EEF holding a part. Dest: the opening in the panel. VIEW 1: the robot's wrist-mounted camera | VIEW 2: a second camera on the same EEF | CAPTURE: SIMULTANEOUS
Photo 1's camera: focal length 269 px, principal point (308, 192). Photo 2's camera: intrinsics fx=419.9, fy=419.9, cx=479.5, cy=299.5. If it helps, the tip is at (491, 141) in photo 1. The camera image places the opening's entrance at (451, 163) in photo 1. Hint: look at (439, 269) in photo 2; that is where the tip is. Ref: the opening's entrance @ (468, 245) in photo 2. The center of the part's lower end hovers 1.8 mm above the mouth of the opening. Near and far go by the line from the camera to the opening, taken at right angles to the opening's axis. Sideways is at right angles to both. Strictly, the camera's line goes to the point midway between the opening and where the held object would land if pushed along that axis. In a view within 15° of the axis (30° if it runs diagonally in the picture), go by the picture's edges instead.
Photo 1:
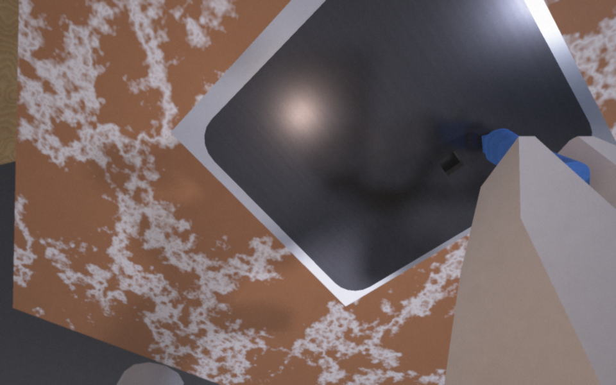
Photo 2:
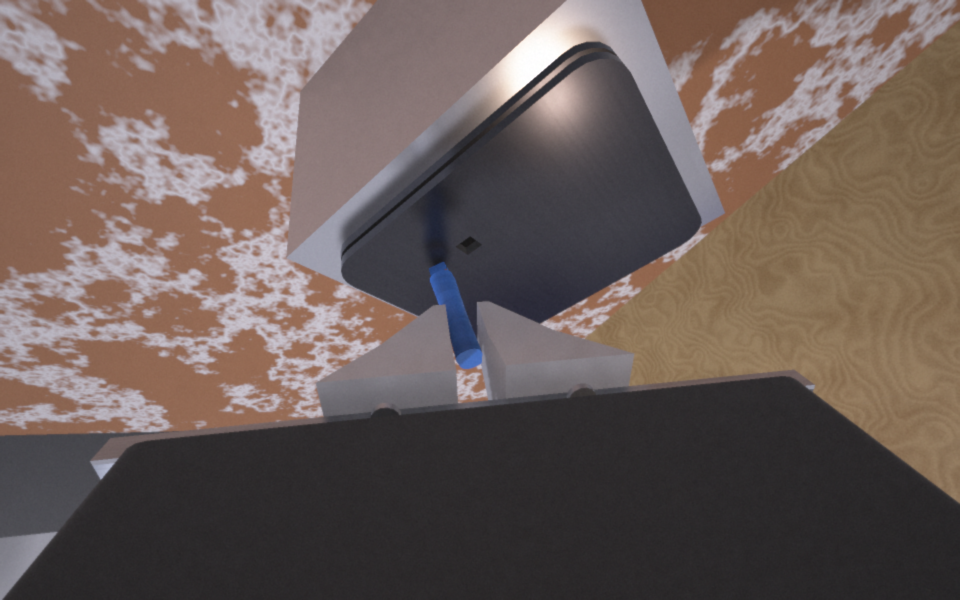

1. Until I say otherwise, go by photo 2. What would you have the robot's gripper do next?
Swing the part's tail end 7 deg to the left and 3 deg further from the camera, pivoting on its tip. Twist it 23 deg anticlockwise, as seen from its tail end. Move the part 1.1 cm to the right and 0.6 cm nearer to the camera. Then guide it straight in.
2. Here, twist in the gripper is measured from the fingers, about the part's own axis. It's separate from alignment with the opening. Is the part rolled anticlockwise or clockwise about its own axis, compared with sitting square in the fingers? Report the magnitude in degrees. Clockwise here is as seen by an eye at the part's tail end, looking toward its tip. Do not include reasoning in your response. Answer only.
Anticlockwise, 19 deg
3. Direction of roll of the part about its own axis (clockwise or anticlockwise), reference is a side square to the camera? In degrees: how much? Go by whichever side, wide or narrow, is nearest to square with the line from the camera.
Anticlockwise, 8 deg
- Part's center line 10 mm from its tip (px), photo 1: (506, 150)
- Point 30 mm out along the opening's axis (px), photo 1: (506, 199)
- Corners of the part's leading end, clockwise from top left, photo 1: (481, 135), (500, 130), (502, 147), (482, 151)
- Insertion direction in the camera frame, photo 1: [0.07, -0.37, 0.93]
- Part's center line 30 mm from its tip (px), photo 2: (465, 344)
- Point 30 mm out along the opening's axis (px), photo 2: (488, 325)
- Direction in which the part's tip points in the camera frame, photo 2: [-0.30, -0.75, 0.59]
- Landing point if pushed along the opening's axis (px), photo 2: (438, 265)
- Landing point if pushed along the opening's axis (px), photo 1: (488, 140)
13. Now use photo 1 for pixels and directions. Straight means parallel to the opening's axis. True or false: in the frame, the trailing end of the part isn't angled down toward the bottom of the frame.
False
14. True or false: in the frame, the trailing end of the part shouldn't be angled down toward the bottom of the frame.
True
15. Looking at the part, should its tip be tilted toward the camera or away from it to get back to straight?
toward
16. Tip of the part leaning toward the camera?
No
